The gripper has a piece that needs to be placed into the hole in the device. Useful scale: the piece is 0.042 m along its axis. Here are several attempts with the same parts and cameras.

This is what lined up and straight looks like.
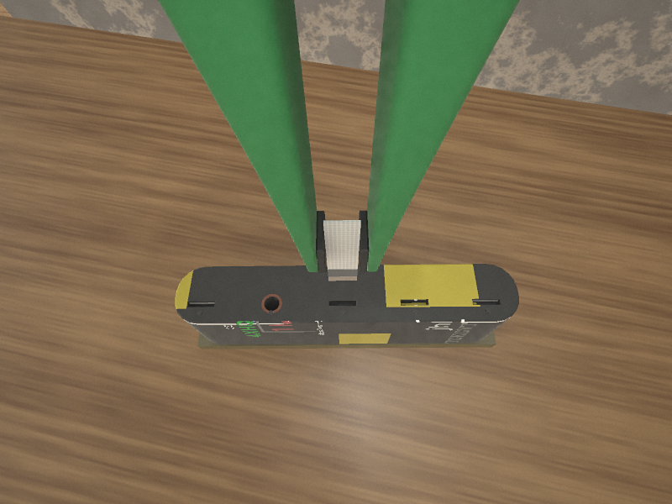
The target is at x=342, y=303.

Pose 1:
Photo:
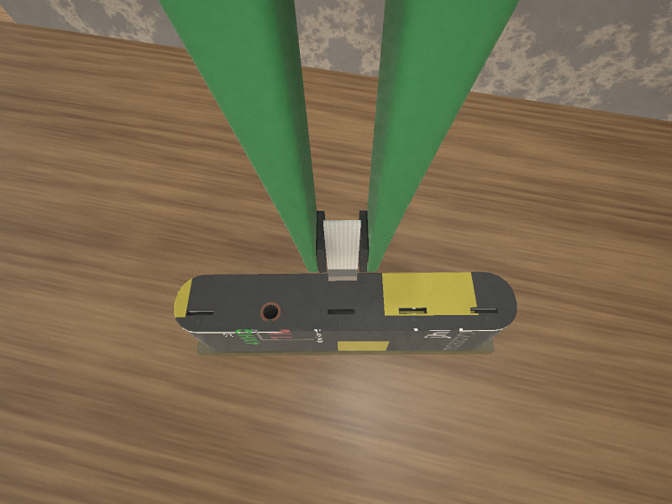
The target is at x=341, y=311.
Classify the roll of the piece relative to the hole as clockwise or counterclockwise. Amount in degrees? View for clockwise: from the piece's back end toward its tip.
0 degrees

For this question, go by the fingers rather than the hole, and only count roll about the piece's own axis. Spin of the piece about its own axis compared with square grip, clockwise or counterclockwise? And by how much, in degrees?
0 degrees

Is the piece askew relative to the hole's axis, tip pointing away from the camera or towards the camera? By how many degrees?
0 degrees

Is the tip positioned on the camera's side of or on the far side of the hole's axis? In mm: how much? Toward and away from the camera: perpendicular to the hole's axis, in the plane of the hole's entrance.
far side, 3.1 mm

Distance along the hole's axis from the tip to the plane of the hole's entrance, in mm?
29.2 mm

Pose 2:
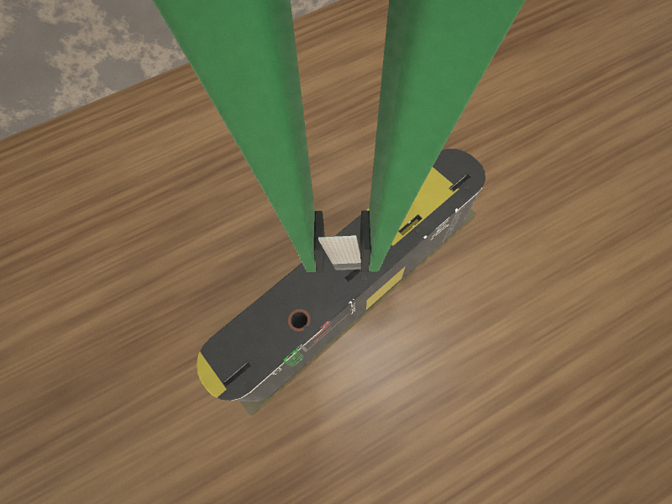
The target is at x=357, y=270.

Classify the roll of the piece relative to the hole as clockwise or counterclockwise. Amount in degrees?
clockwise, 41 degrees

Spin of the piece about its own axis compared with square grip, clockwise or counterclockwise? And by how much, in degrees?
counterclockwise, 1 degree

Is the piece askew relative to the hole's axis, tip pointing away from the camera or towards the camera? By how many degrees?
away, 7 degrees

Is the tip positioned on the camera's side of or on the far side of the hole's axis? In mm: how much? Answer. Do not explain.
camera's side, 3.7 mm

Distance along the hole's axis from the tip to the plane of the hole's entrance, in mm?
14.2 mm

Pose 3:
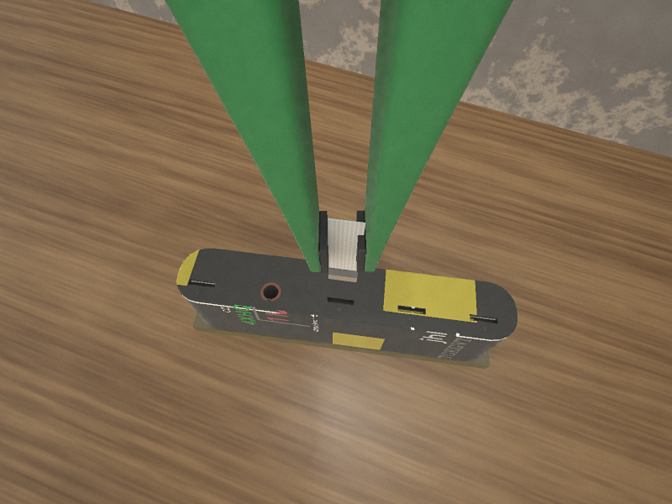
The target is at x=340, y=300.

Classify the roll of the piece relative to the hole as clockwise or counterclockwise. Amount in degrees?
clockwise, 1 degree

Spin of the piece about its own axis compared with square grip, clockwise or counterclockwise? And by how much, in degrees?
clockwise, 8 degrees

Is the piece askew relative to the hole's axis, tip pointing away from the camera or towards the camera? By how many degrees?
away, 2 degrees

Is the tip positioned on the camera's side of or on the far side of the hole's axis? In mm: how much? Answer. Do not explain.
camera's side, 2.1 mm

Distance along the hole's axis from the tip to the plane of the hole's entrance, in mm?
27.1 mm

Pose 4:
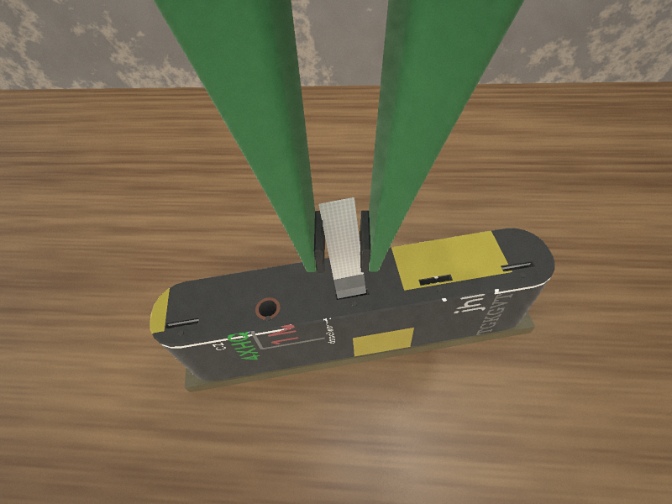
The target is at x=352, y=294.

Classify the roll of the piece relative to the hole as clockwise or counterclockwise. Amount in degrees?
0 degrees

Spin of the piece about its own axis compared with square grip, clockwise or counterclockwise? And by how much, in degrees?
counterclockwise, 8 degrees

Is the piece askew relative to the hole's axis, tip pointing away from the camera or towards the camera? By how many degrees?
towards, 11 degrees

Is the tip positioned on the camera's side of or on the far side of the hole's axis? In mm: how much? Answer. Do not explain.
camera's side, 0.4 mm

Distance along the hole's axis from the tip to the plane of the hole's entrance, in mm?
0.4 mm

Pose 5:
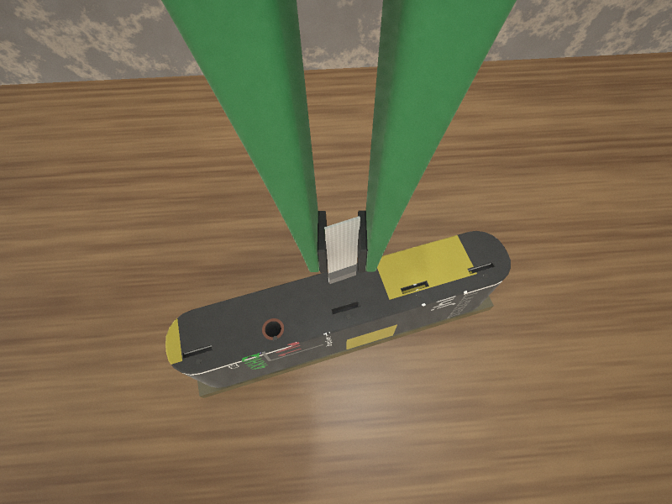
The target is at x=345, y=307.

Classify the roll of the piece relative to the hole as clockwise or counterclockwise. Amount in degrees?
counterclockwise, 3 degrees

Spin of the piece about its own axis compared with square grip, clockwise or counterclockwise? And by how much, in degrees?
counterclockwise, 20 degrees

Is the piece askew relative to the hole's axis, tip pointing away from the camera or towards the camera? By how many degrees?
away, 1 degree

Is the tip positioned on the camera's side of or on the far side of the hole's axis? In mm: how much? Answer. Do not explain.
far side, 4.5 mm

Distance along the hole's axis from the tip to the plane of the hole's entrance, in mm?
21.5 mm

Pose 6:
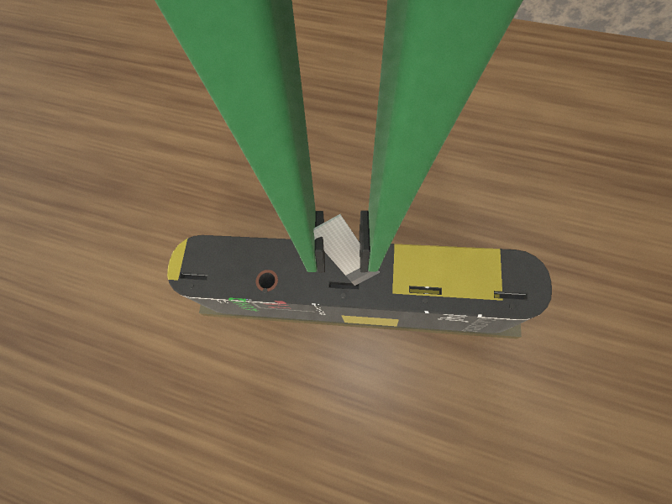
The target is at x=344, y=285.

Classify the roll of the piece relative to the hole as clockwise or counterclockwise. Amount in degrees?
counterclockwise, 28 degrees

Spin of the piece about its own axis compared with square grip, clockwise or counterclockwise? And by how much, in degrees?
counterclockwise, 21 degrees

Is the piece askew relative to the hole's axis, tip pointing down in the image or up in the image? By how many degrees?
down, 7 degrees

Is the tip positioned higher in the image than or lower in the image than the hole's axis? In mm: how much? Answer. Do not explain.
higher, 0.9 mm

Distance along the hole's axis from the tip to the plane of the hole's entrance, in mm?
6.9 mm

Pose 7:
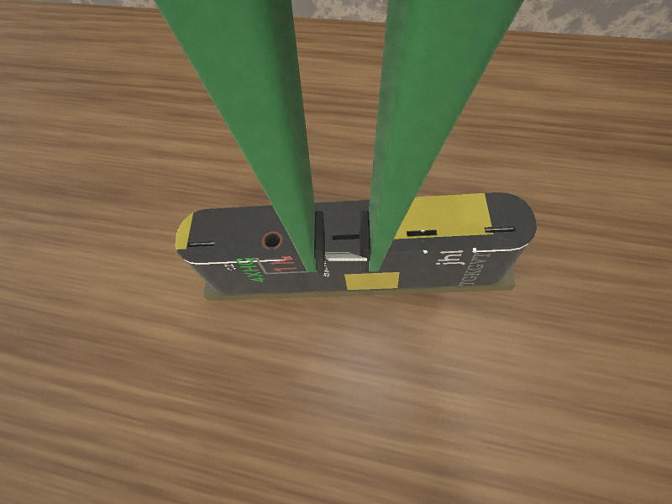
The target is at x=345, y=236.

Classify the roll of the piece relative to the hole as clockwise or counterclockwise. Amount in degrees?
0 degrees

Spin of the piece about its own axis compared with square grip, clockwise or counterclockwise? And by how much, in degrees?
0 degrees

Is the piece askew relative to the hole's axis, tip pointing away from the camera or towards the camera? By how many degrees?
away, 30 degrees

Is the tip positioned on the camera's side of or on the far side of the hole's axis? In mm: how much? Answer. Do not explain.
camera's side, 11.7 mm

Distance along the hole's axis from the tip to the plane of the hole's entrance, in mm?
8.9 mm
